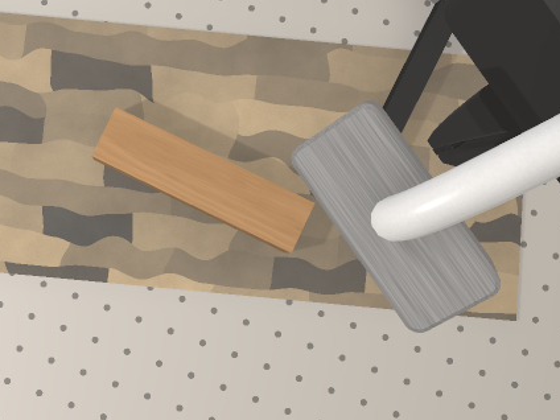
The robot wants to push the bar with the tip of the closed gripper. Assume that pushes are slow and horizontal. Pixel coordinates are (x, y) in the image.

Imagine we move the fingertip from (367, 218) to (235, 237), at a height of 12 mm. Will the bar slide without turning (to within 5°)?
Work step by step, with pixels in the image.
In the image, it goes mostly left.
The center of mass is at (201, 181).
The push's line passes below the center of mass.
Pushing left, below the center of mass, turns it clockwise.
Answer: No.
